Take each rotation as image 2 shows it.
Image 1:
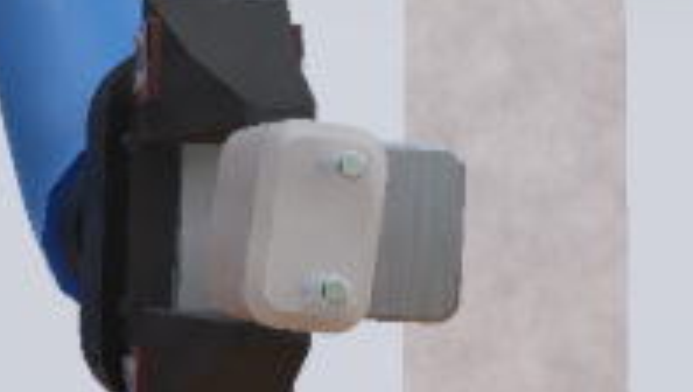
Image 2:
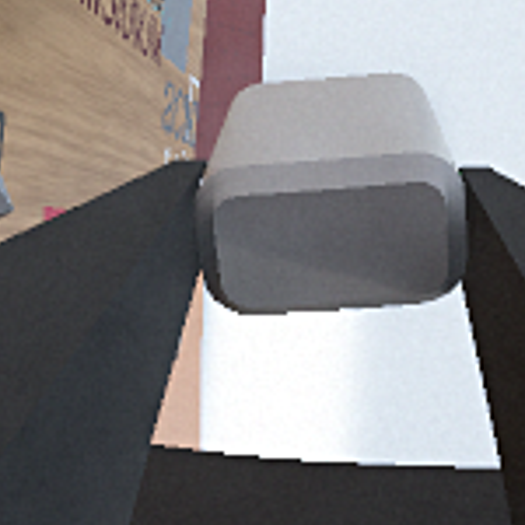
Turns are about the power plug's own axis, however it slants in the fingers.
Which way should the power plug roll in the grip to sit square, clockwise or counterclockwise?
clockwise
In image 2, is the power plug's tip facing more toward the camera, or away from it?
away
